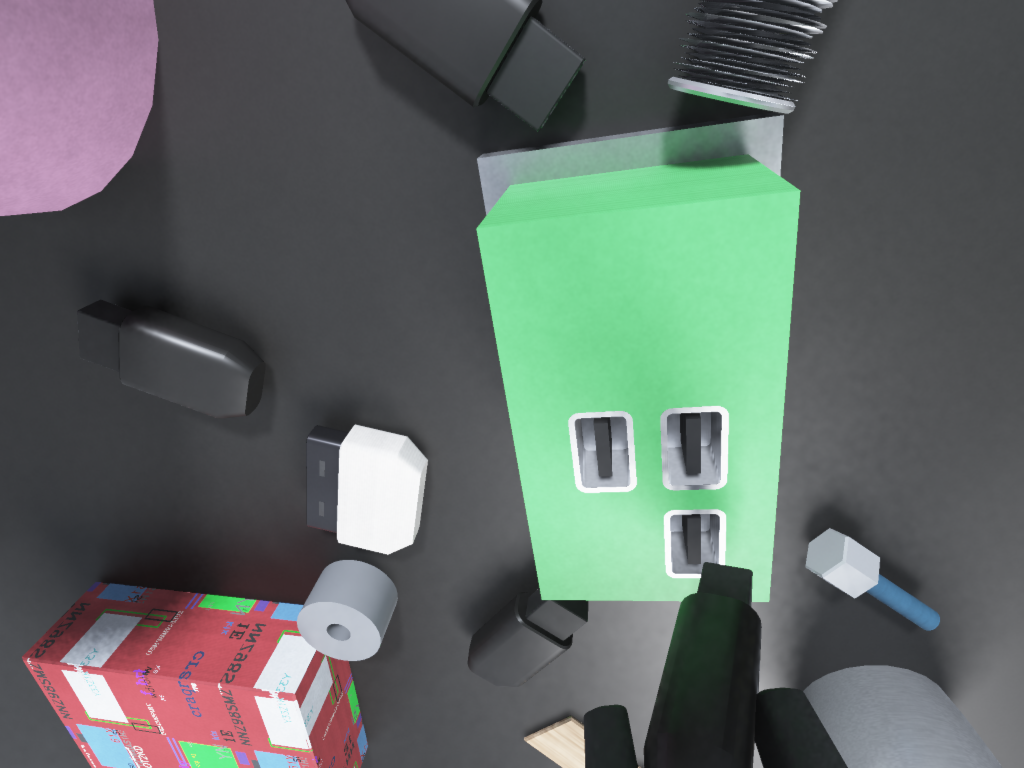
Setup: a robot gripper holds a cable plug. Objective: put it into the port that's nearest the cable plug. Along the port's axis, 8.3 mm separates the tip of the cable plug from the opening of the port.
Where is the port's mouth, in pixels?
[694, 544]
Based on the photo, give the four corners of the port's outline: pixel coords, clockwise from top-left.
[669, 514], [720, 513], [718, 574], [671, 573]
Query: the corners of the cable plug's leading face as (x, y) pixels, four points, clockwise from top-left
[703, 560], [753, 568], [750, 634], [703, 624]
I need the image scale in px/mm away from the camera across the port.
4.3
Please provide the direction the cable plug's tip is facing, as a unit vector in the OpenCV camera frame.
[0.41, -0.36, 0.84]
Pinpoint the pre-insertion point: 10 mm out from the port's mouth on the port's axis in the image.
[702, 589]
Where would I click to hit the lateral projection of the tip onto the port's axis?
[701, 581]
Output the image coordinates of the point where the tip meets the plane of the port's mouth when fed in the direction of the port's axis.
[719, 561]
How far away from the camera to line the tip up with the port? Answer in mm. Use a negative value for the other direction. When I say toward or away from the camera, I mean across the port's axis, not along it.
-4.4
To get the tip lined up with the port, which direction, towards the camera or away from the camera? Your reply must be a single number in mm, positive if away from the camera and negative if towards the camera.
-4.4
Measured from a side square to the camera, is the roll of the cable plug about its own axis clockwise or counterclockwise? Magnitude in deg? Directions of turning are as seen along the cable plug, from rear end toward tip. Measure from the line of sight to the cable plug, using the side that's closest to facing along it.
counterclockwise, 6 degrees
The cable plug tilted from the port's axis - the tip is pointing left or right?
right
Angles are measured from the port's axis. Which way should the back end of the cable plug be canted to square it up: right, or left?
It should be canted right.
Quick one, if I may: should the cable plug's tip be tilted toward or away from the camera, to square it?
Toward
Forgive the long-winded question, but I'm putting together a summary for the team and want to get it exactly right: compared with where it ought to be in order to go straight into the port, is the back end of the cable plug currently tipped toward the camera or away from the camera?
Toward
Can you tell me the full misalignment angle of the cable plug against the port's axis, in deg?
17 degrees
